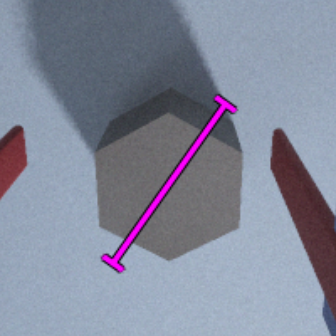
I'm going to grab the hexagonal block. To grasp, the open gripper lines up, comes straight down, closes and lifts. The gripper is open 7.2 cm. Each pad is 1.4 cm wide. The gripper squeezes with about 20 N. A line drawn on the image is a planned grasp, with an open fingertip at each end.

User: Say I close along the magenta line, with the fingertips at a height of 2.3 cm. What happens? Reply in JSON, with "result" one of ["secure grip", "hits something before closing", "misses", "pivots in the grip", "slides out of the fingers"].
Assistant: {"result": "secure grip"}
